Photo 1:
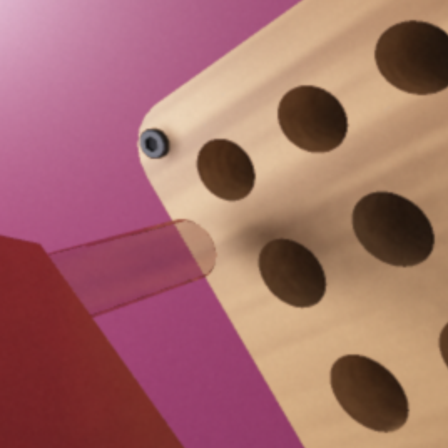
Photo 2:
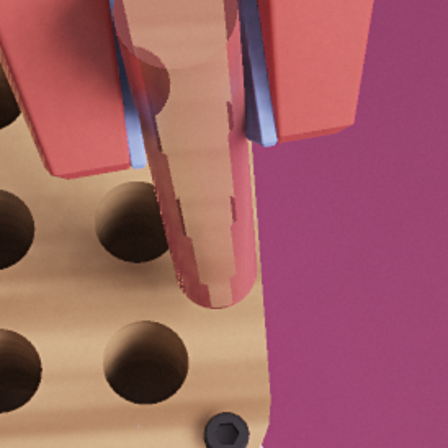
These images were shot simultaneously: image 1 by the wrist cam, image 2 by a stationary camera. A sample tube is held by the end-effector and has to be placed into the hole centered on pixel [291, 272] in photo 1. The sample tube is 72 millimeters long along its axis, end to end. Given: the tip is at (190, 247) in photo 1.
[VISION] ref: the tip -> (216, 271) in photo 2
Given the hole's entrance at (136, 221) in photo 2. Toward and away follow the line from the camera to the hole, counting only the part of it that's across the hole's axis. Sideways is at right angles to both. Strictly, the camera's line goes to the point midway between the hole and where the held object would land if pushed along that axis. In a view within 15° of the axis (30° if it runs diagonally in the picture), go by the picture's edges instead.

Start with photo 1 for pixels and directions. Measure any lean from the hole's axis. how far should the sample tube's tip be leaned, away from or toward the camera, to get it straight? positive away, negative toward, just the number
-5°
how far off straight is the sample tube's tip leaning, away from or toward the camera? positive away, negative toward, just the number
+5°
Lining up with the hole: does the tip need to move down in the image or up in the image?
down
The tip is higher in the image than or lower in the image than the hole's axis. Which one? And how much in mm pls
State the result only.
higher, 8.2 mm
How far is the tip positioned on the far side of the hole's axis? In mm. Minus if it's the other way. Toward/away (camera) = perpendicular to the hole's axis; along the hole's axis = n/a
9.2
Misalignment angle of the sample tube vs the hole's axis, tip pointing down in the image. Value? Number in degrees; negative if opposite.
1
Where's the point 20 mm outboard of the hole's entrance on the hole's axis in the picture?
(217, 303)
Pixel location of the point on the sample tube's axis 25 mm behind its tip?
(98, 276)
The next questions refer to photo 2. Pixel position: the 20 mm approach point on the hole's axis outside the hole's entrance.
(136, 164)
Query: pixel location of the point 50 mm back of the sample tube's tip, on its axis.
(191, 114)
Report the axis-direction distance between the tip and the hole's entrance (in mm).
7.2 mm
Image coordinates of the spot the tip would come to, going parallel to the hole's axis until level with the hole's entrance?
(214, 288)
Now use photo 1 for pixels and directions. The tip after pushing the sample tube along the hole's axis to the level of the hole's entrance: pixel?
(215, 239)
